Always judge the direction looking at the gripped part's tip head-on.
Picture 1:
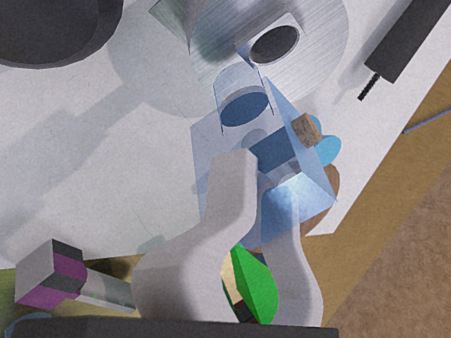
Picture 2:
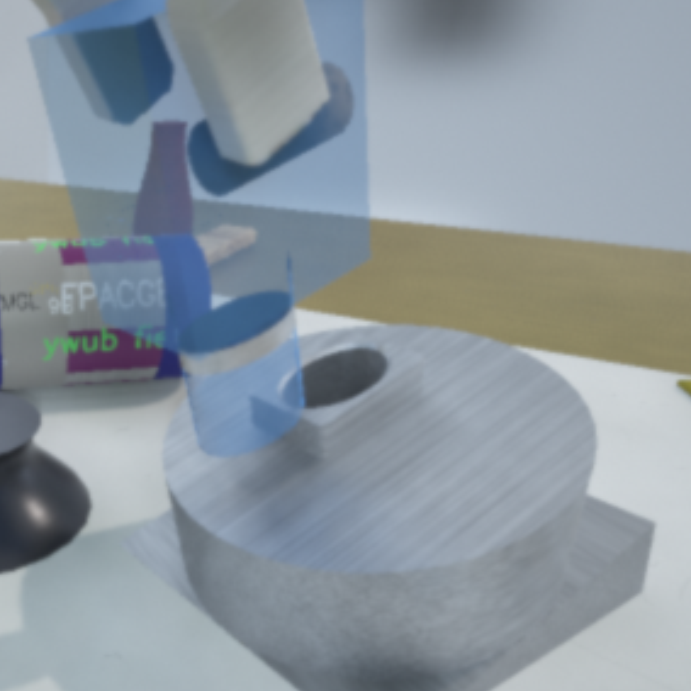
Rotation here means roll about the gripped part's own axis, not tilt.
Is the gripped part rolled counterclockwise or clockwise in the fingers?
clockwise
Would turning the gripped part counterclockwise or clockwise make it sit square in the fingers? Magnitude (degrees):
counterclockwise, 6°
